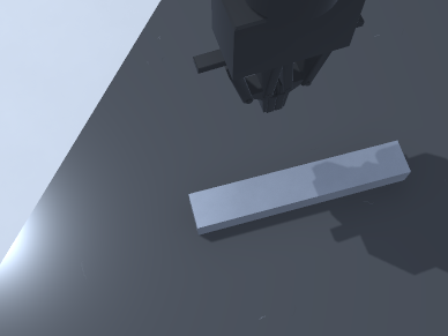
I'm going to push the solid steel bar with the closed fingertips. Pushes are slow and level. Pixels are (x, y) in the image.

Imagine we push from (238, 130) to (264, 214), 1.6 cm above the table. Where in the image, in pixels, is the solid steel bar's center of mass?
(299, 186)

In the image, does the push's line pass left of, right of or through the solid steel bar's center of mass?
Left of it

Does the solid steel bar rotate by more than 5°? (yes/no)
yes
